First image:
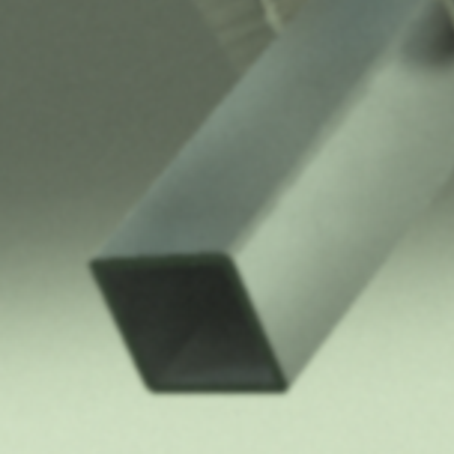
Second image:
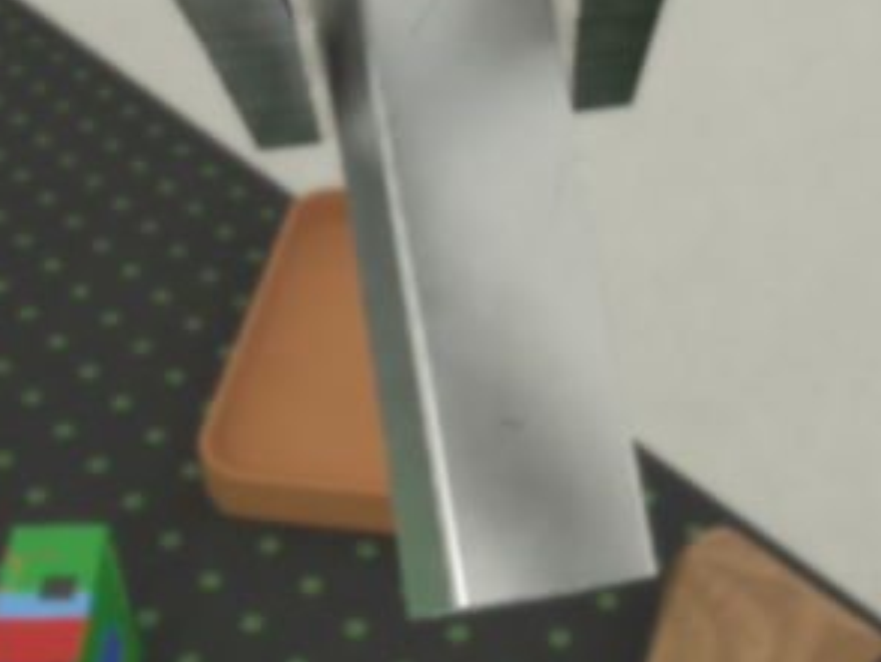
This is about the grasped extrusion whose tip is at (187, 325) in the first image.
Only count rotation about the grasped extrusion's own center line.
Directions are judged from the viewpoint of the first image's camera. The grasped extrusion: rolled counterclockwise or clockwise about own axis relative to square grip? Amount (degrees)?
15 degrees clockwise

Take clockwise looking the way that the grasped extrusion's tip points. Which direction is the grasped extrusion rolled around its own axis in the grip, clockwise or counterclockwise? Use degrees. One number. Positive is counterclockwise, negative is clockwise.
15

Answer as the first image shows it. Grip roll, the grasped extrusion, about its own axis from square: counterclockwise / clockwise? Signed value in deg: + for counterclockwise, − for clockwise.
-15

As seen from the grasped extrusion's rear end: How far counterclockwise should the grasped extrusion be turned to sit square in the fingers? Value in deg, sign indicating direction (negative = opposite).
-15
